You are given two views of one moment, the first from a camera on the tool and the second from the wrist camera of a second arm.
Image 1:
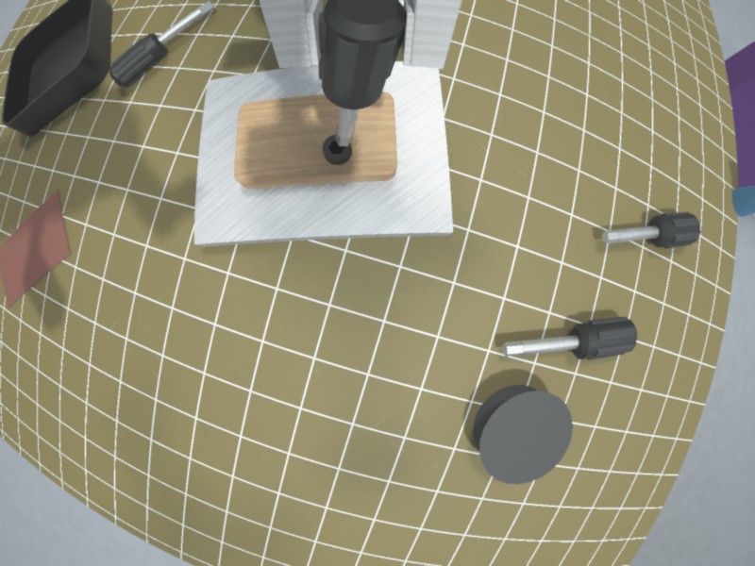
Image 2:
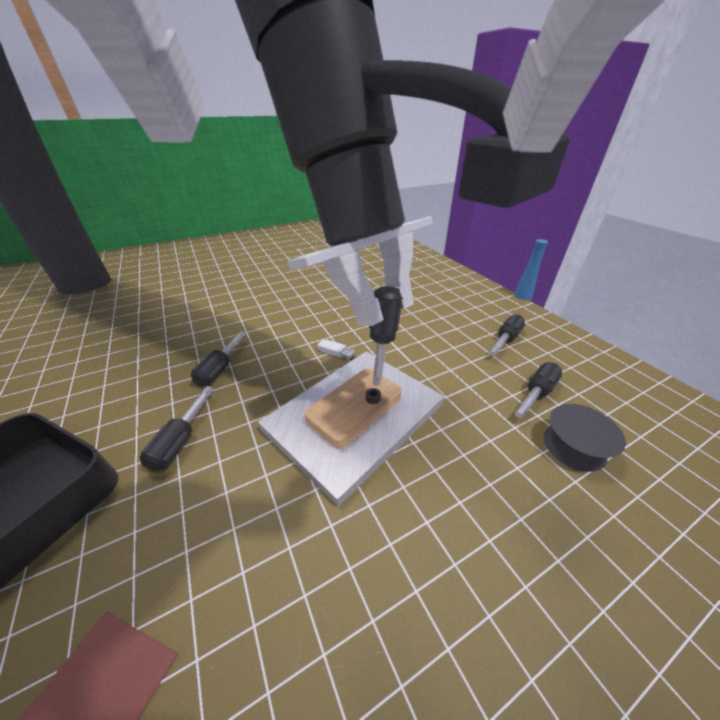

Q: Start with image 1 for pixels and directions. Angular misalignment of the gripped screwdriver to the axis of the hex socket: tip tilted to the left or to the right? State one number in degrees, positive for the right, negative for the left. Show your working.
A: Tip at [343, 140]
50 mm back along its center line: [352, 82]
If it were straight, that would be at [332, 85]
The difference has a component of 20.4 px to the right
At about 2.89 px/mm, that's 20.4 / 2.89 = 7.1 mm
Its top leans asin(7.1 / 50) = 8° that way, so its tip points to the left
So: -8
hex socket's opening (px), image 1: [336, 147]
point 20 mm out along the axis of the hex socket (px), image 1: [332, 130]
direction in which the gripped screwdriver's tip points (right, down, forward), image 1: [-0.15, 0.04, 0.99]
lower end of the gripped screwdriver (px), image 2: [376, 384]
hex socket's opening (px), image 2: [373, 393]
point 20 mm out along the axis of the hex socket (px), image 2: [373, 377]
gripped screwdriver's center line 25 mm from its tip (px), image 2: [379, 361]
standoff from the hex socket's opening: 9.0 mm
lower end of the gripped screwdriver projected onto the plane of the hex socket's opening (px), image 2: [376, 391]
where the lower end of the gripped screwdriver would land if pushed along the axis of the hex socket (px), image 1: [345, 147]
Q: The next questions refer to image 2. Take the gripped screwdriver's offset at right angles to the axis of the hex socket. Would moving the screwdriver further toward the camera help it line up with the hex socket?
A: Yes
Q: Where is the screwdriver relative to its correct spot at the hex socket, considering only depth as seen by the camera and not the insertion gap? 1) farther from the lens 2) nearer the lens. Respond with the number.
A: 1
